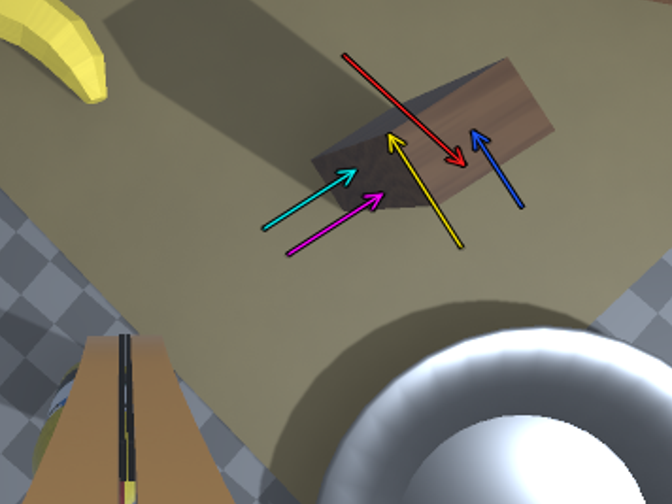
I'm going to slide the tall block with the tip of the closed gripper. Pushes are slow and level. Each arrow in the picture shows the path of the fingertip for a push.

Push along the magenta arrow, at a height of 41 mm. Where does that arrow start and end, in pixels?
From (288, 254) to (381, 194)

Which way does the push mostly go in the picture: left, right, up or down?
right

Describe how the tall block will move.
It slides, and turns counterclockwise by about 15° (seen from above).
